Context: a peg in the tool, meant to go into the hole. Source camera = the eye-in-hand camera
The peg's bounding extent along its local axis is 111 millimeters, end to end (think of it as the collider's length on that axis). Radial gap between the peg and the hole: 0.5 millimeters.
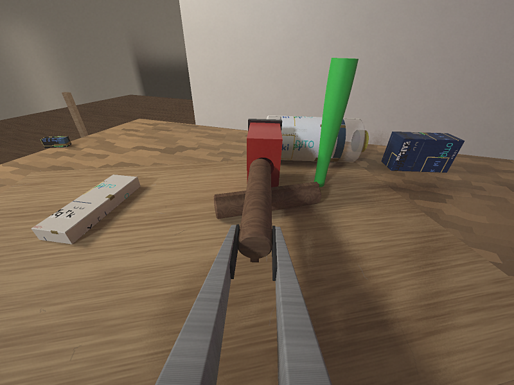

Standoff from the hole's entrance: 1.7 mm
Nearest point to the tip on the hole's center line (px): (263, 168)
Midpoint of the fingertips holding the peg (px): (255, 231)
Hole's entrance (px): (263, 167)
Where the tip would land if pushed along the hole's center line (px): (260, 167)
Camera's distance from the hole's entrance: 22.8 cm
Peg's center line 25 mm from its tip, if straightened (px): (259, 179)
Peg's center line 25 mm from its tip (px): (259, 179)
